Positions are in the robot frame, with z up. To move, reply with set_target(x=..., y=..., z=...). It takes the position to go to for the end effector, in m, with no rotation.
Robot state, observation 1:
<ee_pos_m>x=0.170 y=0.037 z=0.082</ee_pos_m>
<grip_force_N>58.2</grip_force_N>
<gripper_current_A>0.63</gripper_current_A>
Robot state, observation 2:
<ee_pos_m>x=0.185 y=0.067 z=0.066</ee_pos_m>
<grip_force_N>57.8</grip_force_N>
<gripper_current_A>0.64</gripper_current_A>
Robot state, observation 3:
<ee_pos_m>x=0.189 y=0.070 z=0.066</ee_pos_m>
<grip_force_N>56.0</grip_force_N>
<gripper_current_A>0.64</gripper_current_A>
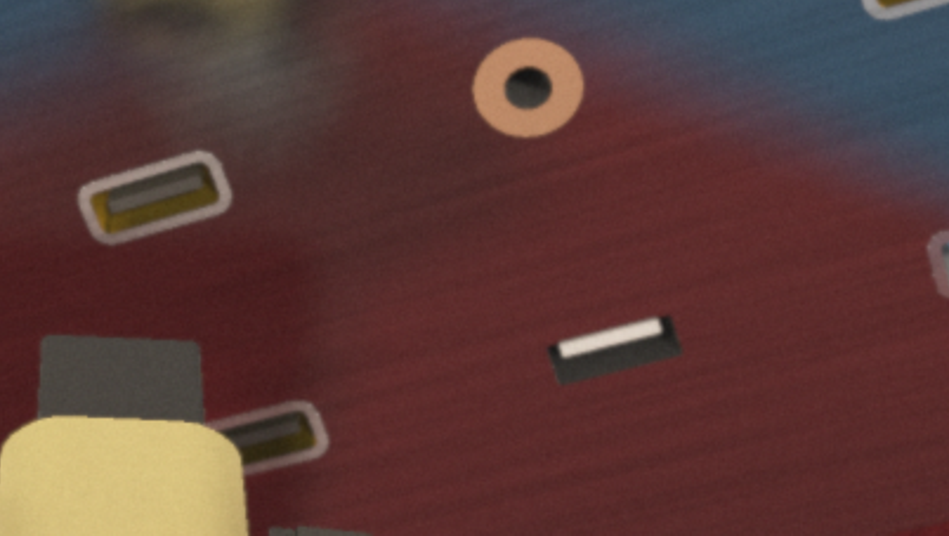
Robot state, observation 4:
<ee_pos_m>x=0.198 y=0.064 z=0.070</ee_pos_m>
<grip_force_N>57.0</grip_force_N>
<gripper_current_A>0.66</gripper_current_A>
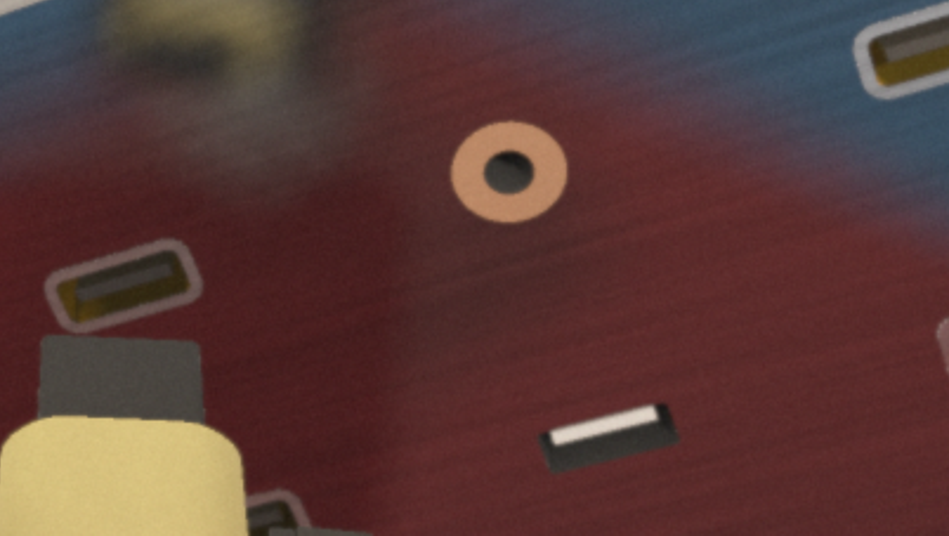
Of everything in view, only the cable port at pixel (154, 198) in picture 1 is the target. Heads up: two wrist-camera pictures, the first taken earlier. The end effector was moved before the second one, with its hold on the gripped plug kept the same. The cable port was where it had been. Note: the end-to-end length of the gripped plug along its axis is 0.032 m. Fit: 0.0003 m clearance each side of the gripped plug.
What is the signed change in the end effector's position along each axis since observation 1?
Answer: x=0.028 y=0.027 z=-0.012
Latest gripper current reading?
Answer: 0.66 A
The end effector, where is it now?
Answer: x=0.198 y=0.064 z=0.070
